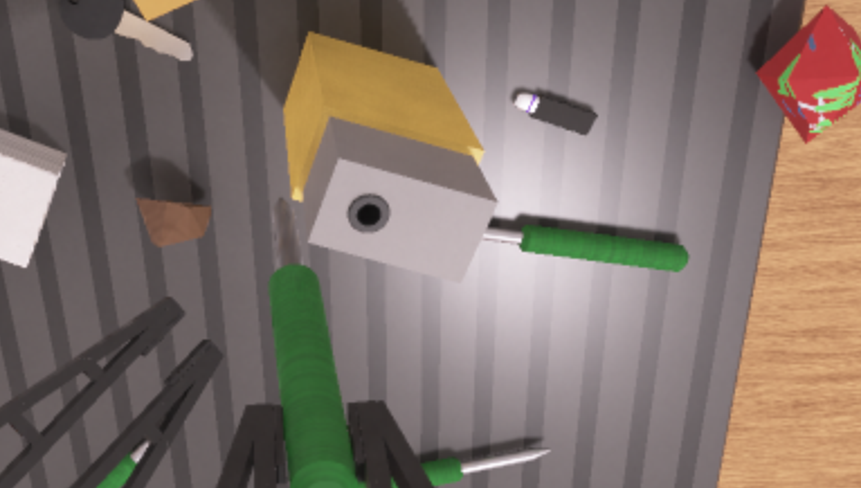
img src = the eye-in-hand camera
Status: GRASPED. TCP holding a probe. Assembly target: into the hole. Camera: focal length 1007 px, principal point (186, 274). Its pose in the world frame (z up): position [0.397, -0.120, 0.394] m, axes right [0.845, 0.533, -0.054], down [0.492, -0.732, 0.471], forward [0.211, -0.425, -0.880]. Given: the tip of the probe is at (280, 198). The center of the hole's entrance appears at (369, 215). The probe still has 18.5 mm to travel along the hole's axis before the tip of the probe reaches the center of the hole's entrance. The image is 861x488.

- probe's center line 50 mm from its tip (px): (298, 318)
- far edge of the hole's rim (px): (370, 225)
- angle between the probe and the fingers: 4 degrees
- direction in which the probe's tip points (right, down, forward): [0.01, -0.52, 0.85]
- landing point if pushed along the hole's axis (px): (278, 168)
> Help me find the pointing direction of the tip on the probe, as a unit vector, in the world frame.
[-0.07, 0.02, -1.00]
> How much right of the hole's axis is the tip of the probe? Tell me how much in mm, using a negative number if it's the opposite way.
-20
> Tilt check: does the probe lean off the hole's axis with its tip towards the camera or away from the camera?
towards
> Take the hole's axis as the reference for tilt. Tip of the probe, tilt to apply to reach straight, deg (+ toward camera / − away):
-4°
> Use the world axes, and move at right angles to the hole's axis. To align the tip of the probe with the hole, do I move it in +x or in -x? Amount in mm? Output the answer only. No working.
+x, 26 mm
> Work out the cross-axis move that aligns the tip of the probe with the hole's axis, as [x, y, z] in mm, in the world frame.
[26.3, 2.2, 0.0]
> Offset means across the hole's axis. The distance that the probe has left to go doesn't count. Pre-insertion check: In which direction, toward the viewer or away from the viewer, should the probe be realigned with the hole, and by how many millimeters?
Away from the viewer, 17 mm
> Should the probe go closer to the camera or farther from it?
Farther
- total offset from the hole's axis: 26 mm
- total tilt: 4 degrees
